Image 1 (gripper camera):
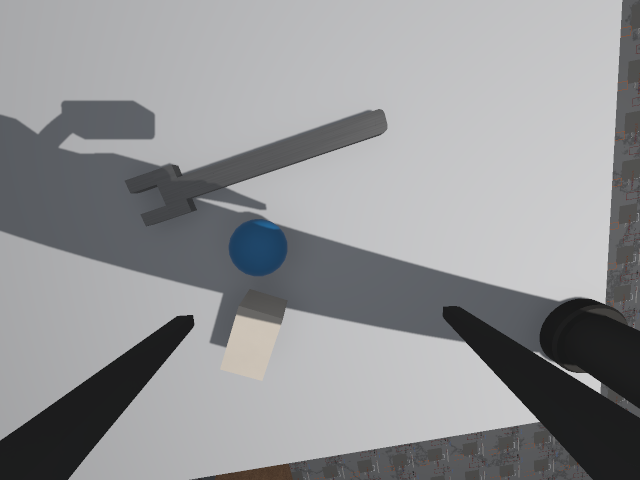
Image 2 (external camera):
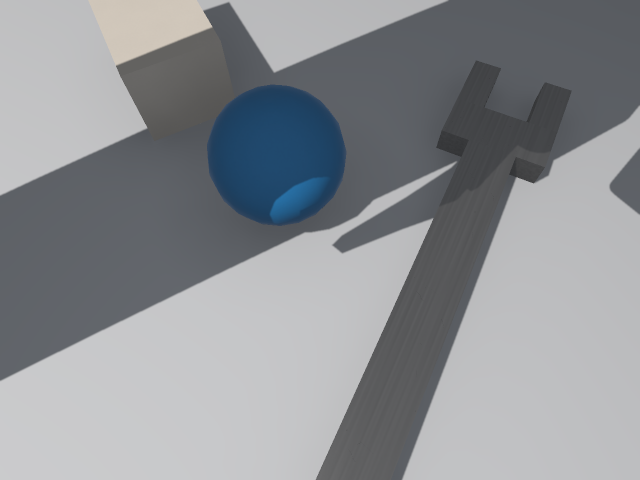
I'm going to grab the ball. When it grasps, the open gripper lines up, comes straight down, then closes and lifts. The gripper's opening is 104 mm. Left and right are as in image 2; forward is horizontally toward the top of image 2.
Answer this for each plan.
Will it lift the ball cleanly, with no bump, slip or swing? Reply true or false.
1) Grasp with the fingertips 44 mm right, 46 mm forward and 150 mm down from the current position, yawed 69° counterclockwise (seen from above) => true
